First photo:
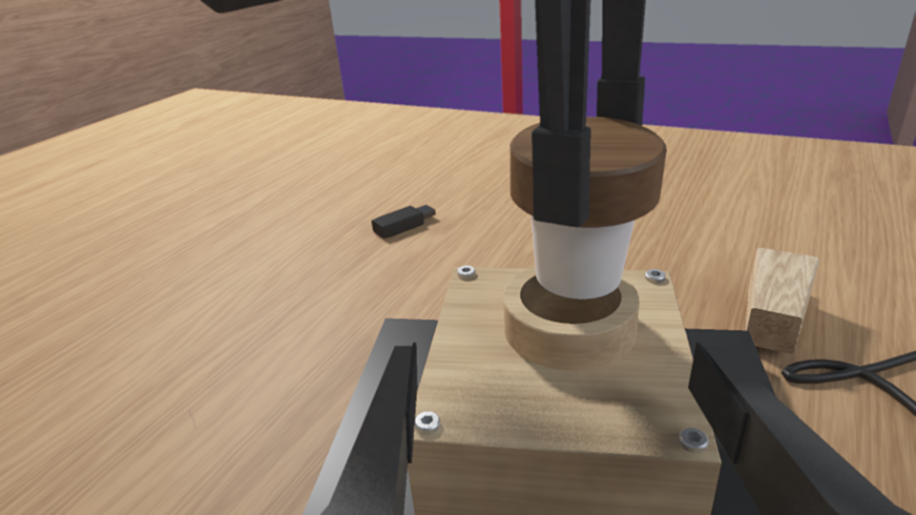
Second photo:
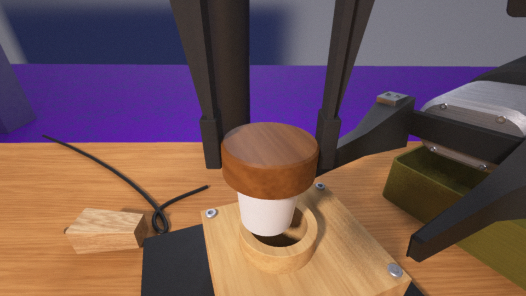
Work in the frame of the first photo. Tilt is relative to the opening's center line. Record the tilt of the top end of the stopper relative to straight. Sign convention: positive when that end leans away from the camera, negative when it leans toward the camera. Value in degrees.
-2°
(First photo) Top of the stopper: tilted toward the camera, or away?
Toward
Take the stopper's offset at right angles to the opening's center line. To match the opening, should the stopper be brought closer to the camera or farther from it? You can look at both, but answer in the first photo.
Closer
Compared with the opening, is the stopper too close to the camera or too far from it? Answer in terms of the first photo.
Too far
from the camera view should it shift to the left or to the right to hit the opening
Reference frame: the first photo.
to the left
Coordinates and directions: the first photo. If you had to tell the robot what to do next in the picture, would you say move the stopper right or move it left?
I'd say move it left.
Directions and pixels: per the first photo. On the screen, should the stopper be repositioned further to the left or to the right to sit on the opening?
It should be repositioned further to the left.
